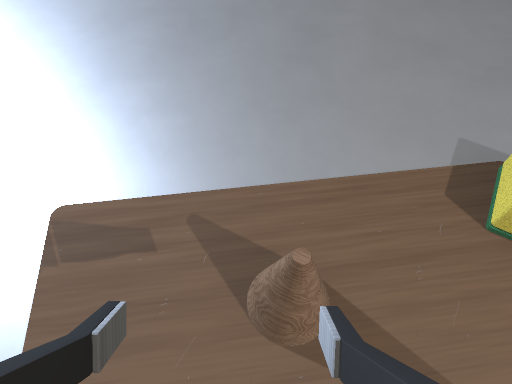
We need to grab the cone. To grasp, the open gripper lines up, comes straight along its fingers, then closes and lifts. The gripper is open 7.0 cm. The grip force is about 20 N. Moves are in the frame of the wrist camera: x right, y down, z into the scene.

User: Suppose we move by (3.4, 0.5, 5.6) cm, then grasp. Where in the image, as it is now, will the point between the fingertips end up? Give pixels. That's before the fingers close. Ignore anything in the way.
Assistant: (299, 292)

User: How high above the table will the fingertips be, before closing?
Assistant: 5.4 cm

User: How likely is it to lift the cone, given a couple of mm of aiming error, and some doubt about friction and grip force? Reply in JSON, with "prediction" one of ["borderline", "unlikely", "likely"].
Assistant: {"prediction": "unlikely"}

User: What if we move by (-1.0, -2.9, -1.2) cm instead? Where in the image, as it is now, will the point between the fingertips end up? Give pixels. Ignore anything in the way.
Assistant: (190, 245)

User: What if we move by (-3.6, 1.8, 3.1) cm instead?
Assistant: (149, 336)

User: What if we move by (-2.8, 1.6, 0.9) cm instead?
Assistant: (154, 354)

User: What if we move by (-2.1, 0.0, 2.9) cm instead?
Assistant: (180, 297)

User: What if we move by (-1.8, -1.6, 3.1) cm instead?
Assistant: (189, 259)

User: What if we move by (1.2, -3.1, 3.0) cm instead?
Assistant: (255, 226)
